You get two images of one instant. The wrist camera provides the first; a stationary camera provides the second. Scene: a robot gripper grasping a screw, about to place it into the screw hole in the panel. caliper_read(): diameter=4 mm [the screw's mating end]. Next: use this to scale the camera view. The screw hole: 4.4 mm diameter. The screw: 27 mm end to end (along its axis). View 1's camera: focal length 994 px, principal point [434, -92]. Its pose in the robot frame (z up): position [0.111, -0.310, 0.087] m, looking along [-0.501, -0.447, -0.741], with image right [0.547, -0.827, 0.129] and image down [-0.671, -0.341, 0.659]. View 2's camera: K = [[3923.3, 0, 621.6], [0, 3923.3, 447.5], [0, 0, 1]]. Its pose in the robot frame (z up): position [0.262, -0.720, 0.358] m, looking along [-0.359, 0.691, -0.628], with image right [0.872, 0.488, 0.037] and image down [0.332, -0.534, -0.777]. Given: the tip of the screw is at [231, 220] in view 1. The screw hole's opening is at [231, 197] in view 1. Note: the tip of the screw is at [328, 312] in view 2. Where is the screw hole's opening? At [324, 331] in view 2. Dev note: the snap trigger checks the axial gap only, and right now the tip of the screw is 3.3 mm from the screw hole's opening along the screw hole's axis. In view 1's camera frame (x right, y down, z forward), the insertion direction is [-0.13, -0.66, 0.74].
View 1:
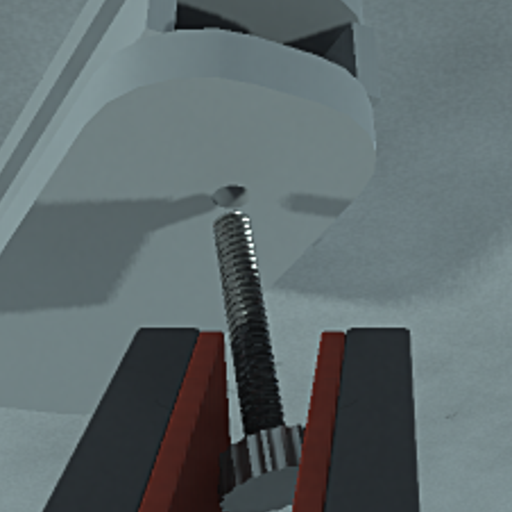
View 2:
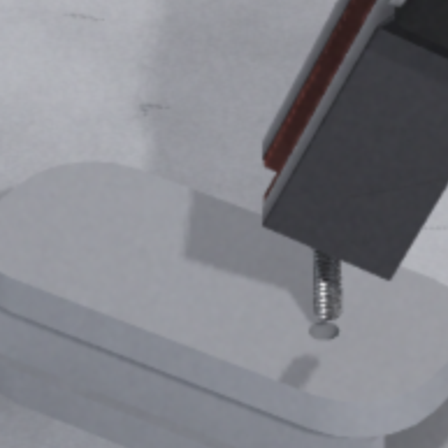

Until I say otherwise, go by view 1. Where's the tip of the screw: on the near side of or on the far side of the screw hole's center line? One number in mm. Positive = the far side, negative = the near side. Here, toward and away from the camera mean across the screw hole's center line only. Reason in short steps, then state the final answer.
View 1: tip at [231, 220], screw hole at [231, 197]
View 2: tip at [328, 312], screw hole at [324, 331]
Let g be the gap along the axis, d the offset away from view 1's camera, and s the offset to the right in view 1
s ≈ 0.0 mm
In view 1 it looks 2.5 mm out along the axis: 0.84 g + 0.54 d = 2.5
In view 2 it looks 0.6 mm across the axis (right is positive): -0.99 d - 0.14 s = 0.6
Solving: g = 3.4 mm, d = -0.6 mm
Answer: -0.6
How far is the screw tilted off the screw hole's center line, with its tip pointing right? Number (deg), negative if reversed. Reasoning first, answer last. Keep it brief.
Tip at [231, 220]
20 mm back along its center line: [261, 406]
If it were straight, that would be at [226, 413]
The difference has a component of 35.0 px right
At about 10.96 px/mm, that's 35.0 / 10.96 = 3.2 mm
Its tail end leans asin(3.2 / 20) = 9° that way, so its tip points left
Answer: -9
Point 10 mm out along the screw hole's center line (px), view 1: [229, 282]
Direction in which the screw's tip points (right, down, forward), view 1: [-0.29, -0.64, 0.71]
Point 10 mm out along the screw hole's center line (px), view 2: [323, 273]
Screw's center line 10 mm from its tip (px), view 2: [327, 262]
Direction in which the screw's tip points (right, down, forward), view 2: [-0.04, 0.67, 0.74]
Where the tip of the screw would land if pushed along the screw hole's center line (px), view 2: [328, 331]
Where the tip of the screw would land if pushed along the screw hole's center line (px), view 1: [231, 193]
